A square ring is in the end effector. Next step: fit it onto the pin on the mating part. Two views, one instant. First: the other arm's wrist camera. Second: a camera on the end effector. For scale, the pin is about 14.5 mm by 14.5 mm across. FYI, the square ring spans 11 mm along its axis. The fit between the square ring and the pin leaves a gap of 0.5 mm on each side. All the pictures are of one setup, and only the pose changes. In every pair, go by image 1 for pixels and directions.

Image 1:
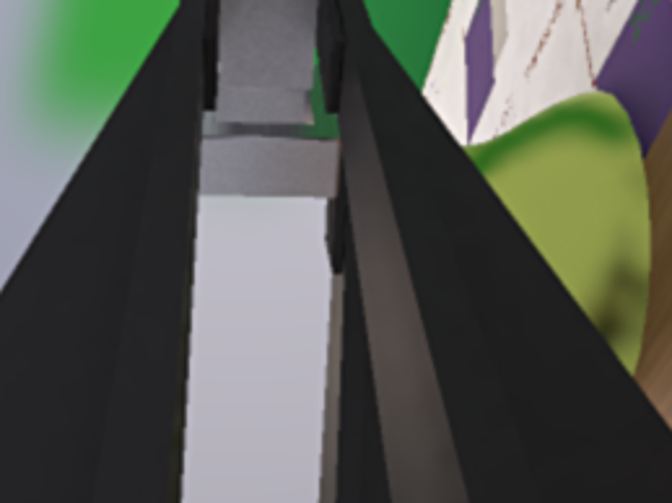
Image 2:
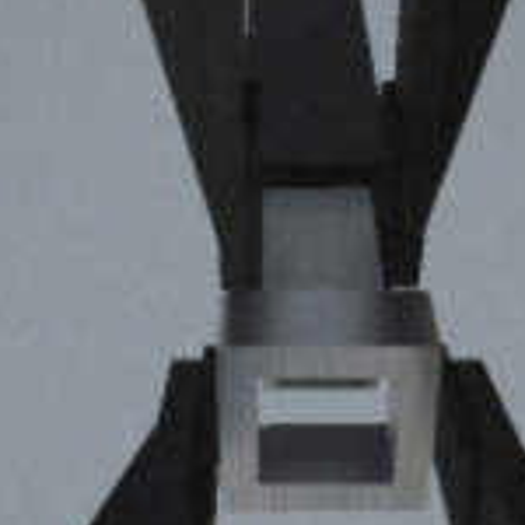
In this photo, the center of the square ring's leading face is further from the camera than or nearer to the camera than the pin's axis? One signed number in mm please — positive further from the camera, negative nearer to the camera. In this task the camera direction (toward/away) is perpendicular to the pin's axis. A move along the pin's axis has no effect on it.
0.0
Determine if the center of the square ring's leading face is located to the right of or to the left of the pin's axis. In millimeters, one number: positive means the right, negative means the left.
0.0
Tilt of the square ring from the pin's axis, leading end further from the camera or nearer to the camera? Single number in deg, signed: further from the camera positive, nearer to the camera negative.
0
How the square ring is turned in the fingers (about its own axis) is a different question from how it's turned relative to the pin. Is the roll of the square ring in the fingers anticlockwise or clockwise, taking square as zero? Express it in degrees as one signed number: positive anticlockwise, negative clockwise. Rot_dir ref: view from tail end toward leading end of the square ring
0
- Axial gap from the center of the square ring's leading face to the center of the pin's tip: 4.5 mm

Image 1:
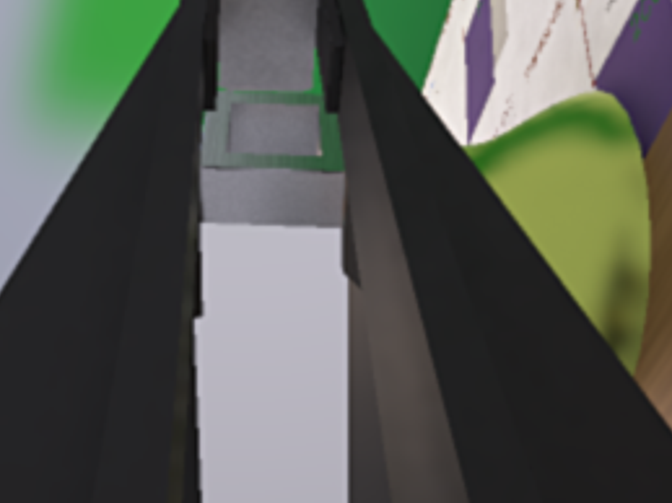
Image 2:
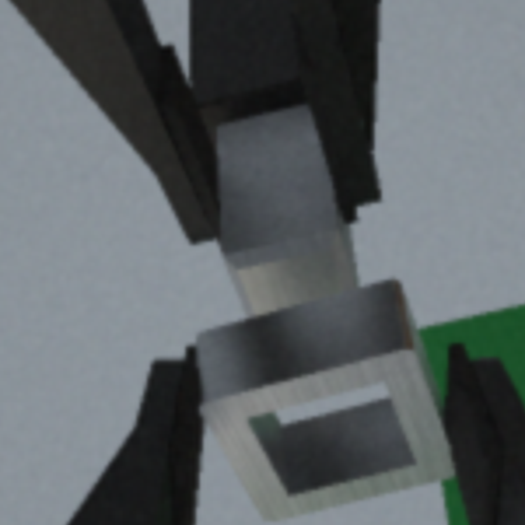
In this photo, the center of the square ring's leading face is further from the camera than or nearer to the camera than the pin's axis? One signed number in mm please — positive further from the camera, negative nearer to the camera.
+2.2
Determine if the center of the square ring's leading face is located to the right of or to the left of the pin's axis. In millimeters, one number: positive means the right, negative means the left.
+2.1
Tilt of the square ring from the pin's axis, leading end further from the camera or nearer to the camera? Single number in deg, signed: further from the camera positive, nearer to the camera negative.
0
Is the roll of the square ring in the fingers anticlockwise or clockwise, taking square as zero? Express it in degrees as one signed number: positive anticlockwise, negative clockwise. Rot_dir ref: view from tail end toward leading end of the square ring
+18
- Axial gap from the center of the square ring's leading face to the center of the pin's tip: 11.7 mm
